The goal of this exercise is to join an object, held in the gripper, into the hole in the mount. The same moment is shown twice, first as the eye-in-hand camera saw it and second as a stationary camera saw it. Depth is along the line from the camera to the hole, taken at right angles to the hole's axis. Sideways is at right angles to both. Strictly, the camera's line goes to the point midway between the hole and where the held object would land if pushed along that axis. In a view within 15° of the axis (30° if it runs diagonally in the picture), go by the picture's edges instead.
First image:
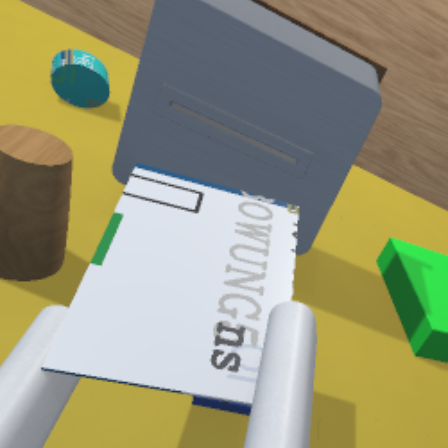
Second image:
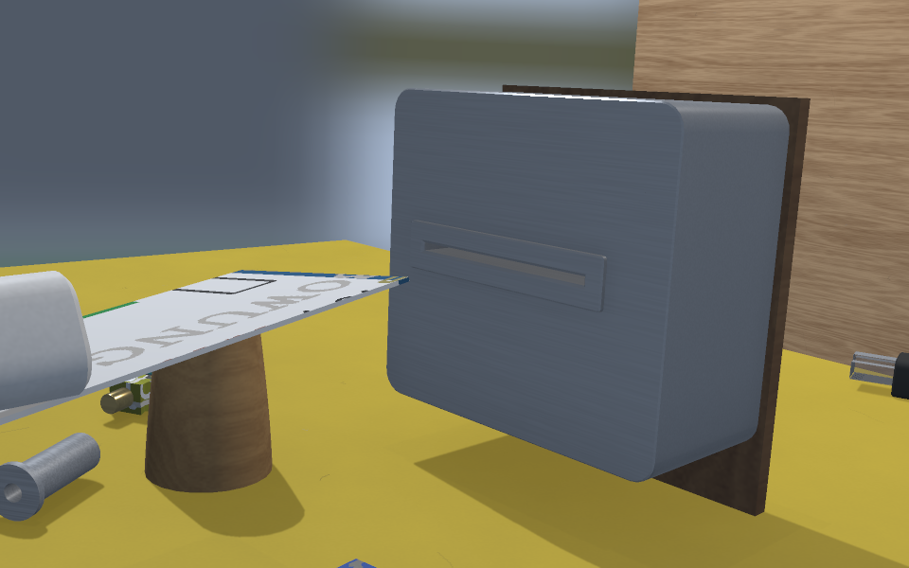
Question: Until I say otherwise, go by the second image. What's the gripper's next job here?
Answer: Swing the object's tail end 9 deg up in the image and 3 deg farther from the camera, pivoting on its tip. Twist it 7 deg clockwise, as seen from its tail end. Shift the object 2.1 mm down in the image and 3.6 mm farther from the camera. Then guide it straight in.
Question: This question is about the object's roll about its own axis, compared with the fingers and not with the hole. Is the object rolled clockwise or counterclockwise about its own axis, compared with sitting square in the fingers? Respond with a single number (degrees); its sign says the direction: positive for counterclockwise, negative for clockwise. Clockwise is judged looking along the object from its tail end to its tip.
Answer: -20
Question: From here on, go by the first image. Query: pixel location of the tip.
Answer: [220, 186]
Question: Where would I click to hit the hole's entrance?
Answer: [235, 134]
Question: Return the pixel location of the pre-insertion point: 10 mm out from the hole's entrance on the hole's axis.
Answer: [231, 142]
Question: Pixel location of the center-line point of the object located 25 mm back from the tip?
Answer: [209, 230]
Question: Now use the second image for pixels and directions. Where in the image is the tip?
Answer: [318, 274]
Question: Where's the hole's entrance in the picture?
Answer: [496, 262]
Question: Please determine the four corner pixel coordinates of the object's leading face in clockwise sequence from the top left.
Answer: [245, 269], [404, 276], [404, 280], [246, 273]
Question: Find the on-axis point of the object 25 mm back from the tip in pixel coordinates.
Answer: [219, 306]
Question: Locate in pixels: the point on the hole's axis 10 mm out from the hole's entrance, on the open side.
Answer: [467, 266]
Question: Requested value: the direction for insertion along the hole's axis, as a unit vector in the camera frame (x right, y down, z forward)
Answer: [0.73, -0.10, 0.68]
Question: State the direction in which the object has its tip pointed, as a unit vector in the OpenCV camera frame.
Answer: [0.67, -0.25, 0.70]
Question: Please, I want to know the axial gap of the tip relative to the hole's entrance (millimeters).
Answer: 56.5
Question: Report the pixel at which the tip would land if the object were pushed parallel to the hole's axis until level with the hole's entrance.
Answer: [505, 252]
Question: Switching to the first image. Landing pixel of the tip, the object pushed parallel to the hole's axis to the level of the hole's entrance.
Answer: [244, 131]
